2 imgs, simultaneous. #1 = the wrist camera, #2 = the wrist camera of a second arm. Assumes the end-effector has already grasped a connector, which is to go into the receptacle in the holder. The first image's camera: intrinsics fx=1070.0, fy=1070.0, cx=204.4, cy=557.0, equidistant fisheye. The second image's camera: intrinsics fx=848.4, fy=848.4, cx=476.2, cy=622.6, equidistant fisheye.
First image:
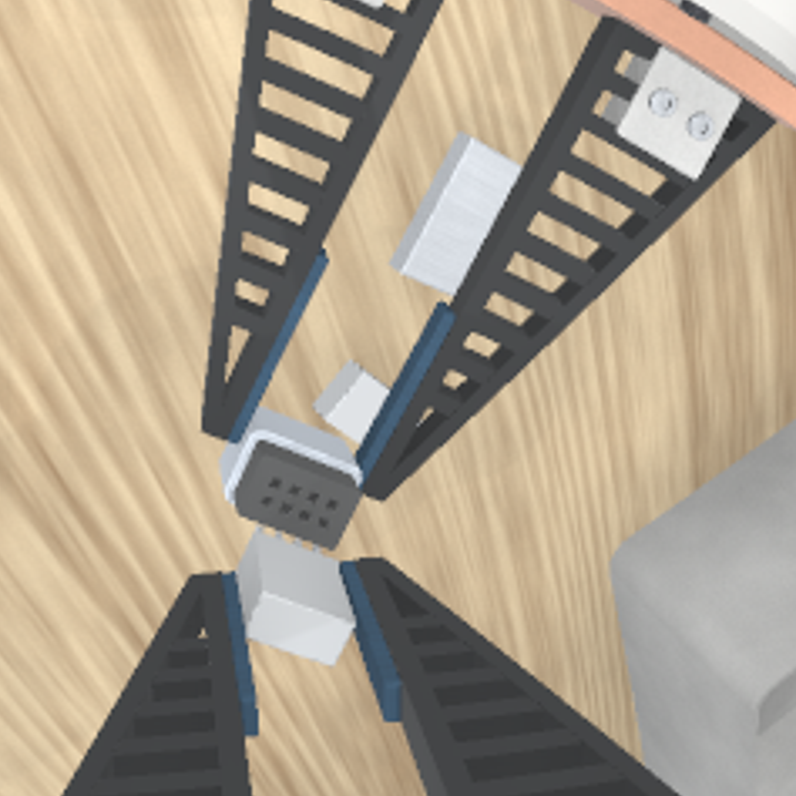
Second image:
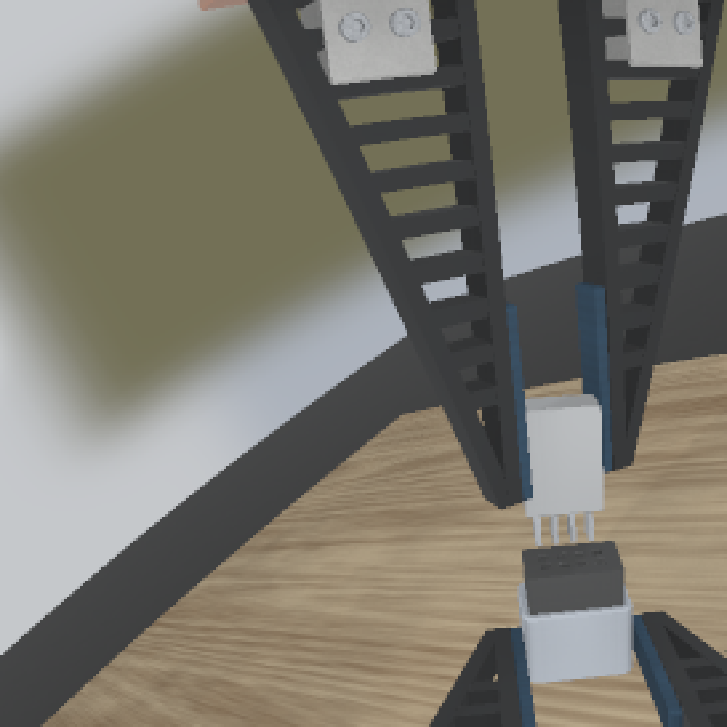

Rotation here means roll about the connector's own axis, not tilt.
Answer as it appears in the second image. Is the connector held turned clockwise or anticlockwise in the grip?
Clockwise

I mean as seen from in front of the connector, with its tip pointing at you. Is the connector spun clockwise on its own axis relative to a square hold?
No
